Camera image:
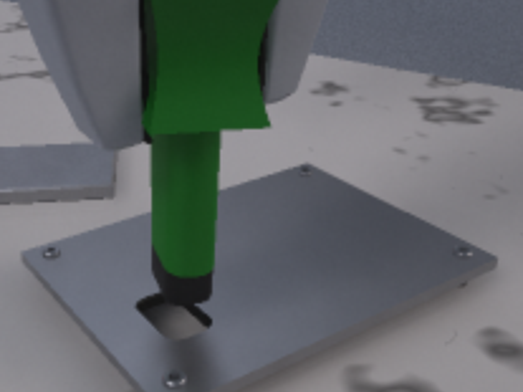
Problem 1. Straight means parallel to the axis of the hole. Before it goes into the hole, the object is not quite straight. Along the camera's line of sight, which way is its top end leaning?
Away from the camera
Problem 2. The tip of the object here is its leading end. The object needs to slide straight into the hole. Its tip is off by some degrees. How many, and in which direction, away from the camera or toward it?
2.0 degrees, toward the camera.
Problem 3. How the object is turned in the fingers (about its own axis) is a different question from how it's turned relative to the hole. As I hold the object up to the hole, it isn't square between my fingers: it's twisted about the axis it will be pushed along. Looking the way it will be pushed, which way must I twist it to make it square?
Counterclockwise
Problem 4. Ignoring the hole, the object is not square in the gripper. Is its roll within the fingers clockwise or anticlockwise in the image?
Clockwise
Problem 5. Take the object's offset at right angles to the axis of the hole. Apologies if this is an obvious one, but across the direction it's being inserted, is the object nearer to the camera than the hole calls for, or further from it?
nearer
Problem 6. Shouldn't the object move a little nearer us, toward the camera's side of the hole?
No
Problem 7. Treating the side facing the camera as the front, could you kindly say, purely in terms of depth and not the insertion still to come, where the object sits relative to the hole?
In front of it
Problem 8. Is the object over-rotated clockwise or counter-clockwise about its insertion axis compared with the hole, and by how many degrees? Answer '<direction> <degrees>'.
clockwise 17.0
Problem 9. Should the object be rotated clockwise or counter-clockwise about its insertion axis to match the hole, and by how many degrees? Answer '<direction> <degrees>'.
counter-clockwise 17.0
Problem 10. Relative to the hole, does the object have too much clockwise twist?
Yes.
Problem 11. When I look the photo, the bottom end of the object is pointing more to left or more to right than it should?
left
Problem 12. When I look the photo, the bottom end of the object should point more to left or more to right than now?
right
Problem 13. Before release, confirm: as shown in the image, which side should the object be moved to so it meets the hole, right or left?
Left
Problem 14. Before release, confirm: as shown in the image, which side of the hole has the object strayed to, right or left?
Right
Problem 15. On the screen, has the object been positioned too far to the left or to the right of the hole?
It has been positioned too far to the right.
